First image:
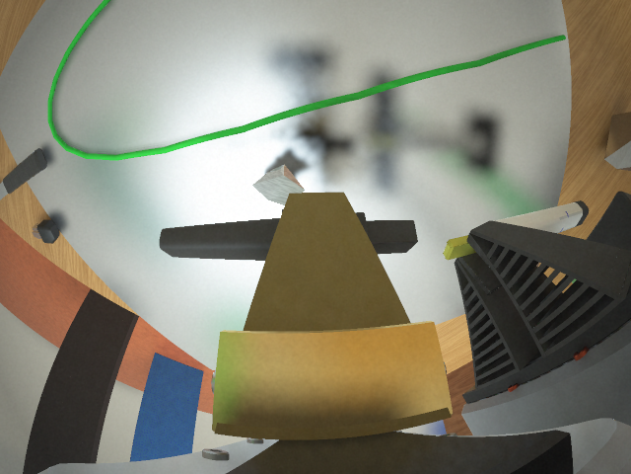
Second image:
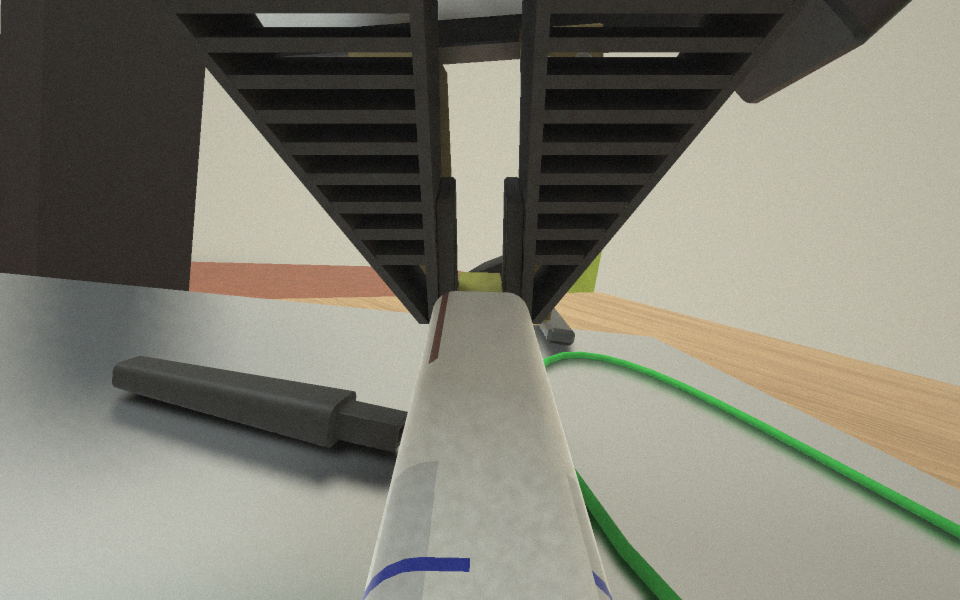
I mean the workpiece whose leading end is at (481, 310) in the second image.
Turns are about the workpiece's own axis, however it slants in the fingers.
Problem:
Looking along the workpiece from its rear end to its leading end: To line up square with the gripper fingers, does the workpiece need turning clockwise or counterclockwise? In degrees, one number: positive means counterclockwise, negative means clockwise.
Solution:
18.3
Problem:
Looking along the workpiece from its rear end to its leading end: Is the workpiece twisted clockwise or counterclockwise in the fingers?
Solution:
clockwise
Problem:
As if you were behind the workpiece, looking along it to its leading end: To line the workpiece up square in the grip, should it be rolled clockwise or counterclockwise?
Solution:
counterclockwise
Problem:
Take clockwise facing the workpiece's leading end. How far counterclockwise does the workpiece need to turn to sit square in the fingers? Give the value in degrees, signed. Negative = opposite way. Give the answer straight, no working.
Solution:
-18.3
